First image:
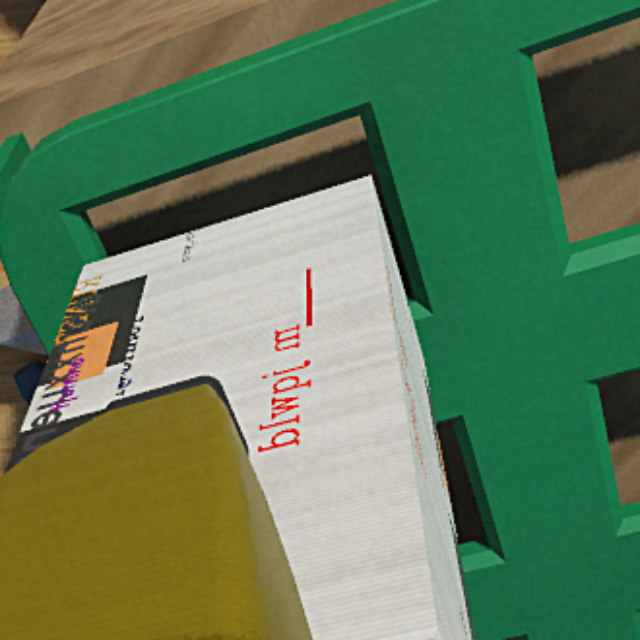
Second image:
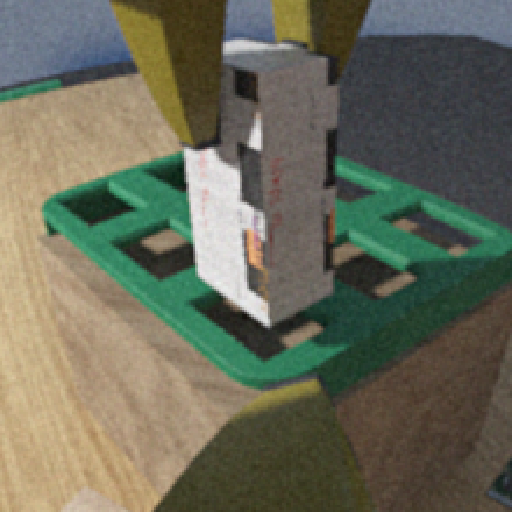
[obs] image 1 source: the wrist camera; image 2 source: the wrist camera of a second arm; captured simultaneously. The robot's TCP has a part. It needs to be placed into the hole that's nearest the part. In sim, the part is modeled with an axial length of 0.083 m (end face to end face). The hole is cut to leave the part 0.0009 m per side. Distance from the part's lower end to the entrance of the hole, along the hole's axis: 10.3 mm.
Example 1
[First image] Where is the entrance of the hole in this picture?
[250, 264]
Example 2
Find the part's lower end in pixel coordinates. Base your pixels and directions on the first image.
[257, 311]
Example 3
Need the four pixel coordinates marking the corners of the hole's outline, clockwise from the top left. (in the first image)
[76, 218], [360, 120], [417, 307], [158, 385]
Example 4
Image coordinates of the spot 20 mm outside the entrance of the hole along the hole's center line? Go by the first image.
[247, 333]
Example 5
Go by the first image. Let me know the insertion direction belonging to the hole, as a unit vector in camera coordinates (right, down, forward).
[0.03, -0.61, 0.79]
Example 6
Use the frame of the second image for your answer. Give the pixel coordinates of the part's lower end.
[263, 284]
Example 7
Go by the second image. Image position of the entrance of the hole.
[260, 311]
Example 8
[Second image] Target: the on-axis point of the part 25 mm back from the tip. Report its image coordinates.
[260, 223]
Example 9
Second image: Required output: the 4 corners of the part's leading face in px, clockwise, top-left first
[200, 276], [259, 250], [330, 294], [268, 326]
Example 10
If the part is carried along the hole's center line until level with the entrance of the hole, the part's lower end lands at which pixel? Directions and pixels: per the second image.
[264, 308]
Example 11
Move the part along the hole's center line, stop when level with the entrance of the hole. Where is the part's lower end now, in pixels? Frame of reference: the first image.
[258, 277]
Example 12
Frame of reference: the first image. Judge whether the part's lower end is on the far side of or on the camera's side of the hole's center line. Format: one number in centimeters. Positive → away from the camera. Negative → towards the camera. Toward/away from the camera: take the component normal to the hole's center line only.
+0.21
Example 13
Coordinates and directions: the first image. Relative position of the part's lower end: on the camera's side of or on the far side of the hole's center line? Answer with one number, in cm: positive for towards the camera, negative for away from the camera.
-0.21
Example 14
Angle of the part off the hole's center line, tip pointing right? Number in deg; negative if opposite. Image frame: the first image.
+1
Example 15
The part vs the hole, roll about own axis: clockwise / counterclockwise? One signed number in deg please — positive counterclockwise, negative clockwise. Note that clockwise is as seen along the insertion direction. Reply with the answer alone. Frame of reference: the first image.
-1
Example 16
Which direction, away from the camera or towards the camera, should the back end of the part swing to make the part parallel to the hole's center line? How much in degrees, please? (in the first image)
1 degree away
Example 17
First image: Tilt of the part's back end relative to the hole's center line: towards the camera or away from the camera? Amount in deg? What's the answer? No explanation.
1 degree towards
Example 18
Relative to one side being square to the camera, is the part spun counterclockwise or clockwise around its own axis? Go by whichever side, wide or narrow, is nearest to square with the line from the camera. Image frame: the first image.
Counterclockwise
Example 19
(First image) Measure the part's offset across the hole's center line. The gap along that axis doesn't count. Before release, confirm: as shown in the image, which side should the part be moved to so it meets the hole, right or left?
Left
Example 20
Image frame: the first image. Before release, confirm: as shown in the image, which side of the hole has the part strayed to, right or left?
Right
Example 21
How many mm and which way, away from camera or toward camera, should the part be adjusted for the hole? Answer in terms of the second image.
1.8 mm toward the camera.
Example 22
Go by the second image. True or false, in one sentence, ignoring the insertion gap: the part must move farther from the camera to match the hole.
False, it must not move farther from the camera.
